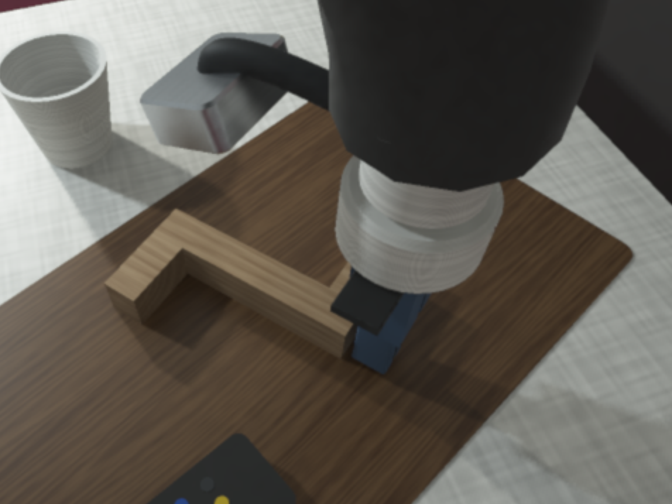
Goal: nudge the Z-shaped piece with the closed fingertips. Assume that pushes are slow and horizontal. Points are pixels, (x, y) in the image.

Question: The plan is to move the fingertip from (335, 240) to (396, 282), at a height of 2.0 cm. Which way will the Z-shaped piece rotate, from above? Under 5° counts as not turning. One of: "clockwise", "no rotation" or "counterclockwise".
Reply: clockwise
